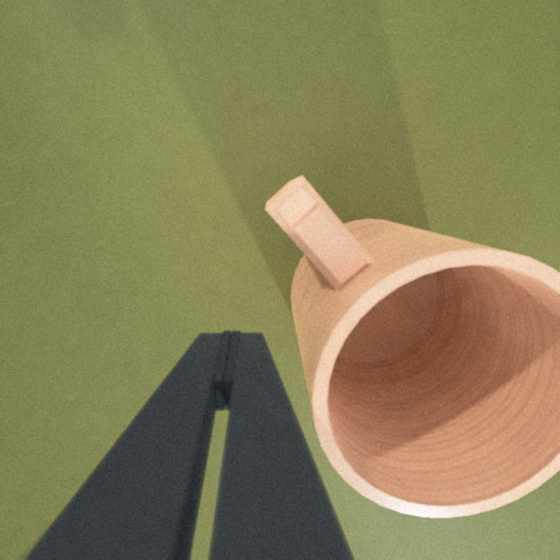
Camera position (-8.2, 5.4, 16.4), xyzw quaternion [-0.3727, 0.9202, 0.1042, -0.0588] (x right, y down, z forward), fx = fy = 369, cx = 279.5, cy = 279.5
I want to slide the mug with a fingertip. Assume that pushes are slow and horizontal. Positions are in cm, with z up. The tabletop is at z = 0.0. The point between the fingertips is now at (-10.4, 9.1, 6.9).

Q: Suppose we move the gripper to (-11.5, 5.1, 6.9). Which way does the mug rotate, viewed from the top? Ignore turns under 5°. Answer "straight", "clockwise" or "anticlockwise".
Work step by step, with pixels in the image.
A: The push goes from (232, 344) to (365, 270).
In the image, it goes mostly right.
The center of mass is at (382, 311). Projected to the push's height, it's at (416, 347).
The push's line passes above the center of mass.
Pushing right, above the center of mass, turns it clockwise.
Answer: clockwise

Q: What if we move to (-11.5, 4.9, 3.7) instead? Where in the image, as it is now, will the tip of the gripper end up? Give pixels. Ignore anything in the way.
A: (346, 245)

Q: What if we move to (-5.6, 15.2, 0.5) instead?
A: (74, 309)

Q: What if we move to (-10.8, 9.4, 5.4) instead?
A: (239, 338)

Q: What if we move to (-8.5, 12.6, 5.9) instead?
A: (112, 368)
